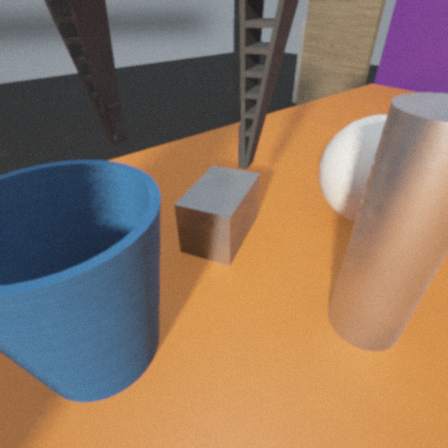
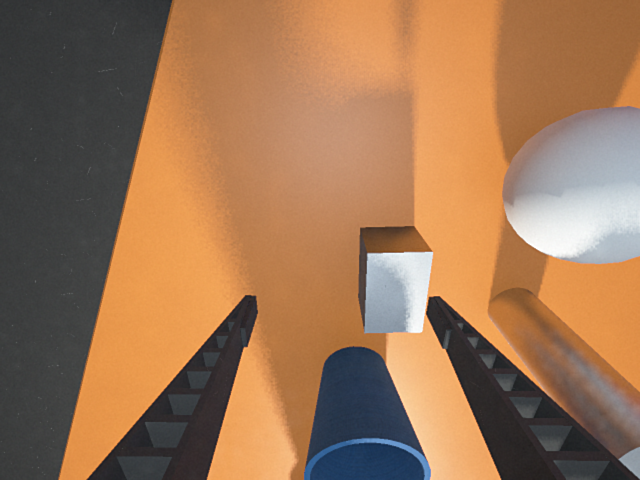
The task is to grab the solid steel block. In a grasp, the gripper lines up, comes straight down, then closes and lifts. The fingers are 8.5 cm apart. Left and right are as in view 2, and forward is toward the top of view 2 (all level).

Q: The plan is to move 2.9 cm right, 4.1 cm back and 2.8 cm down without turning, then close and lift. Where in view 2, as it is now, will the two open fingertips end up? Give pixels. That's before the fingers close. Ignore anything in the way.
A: [316, 330] and [449, 330]

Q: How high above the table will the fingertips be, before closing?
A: 2.3 cm

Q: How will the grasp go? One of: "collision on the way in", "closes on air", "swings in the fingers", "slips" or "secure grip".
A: closes on air
